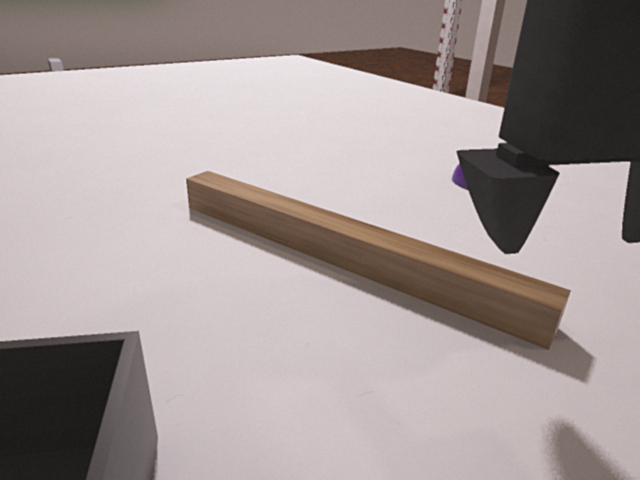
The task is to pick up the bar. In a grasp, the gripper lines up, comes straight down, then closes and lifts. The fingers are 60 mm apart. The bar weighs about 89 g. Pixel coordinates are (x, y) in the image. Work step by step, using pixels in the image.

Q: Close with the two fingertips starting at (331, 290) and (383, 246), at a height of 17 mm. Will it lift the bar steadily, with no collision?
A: Way in: a finger hits the bar at (388, 235).
Answer: No.
